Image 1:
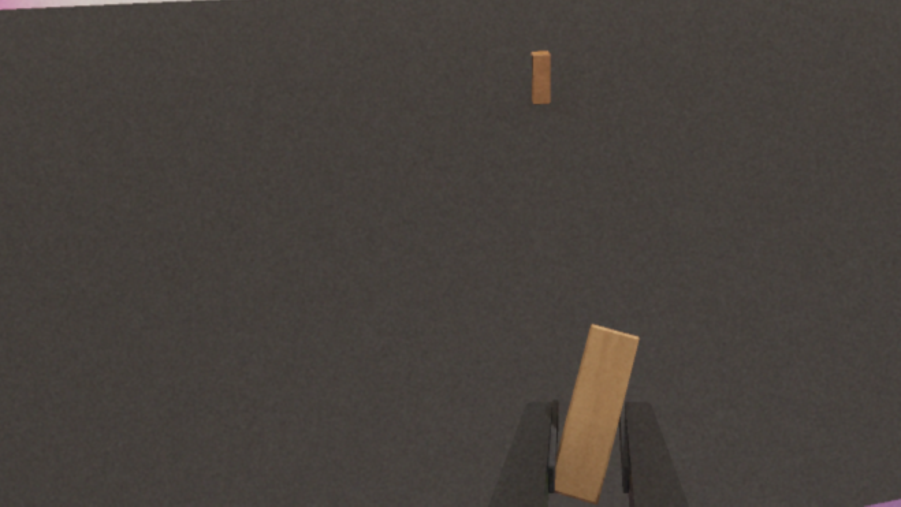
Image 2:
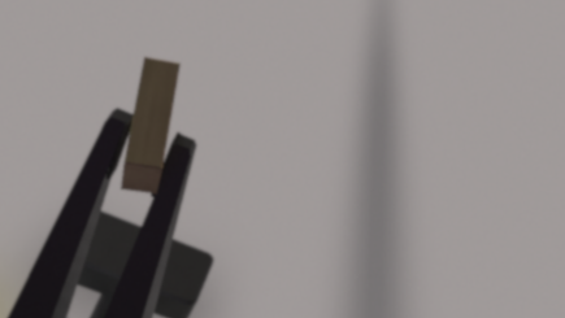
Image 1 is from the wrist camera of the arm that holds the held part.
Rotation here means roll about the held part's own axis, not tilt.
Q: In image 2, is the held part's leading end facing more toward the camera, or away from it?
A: Toward
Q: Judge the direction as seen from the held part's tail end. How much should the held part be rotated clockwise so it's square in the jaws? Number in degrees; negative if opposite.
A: -15
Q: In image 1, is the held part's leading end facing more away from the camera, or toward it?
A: Away
